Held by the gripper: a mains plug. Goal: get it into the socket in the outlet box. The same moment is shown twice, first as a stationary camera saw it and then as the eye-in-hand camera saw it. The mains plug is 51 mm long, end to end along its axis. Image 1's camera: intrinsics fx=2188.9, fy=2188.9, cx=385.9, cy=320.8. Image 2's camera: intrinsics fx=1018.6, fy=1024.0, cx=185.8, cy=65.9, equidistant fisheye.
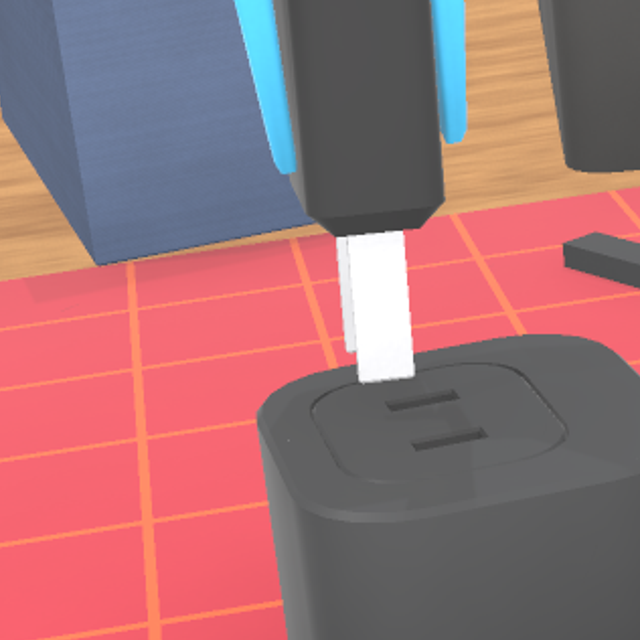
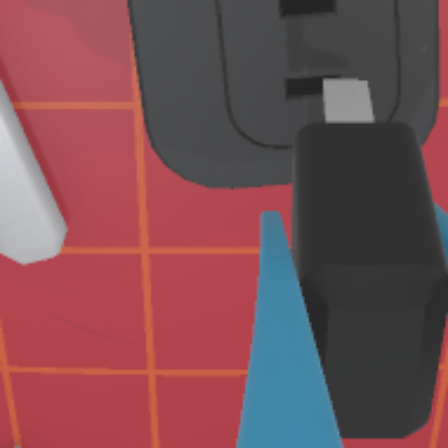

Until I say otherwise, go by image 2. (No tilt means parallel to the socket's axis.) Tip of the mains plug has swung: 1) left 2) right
2

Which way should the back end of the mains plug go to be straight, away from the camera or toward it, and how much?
Toward the camera, 3 degrees.

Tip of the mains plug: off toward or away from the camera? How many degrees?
Toward, 3°

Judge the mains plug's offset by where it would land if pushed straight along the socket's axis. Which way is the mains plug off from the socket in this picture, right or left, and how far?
Right, 2 mm

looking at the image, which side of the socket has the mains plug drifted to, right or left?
right

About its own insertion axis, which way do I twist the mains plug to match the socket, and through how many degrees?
Counterclockwise, through 4 degrees.

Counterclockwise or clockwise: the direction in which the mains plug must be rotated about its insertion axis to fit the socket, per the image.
counterclockwise

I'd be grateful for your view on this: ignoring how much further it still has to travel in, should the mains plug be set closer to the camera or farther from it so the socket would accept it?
closer
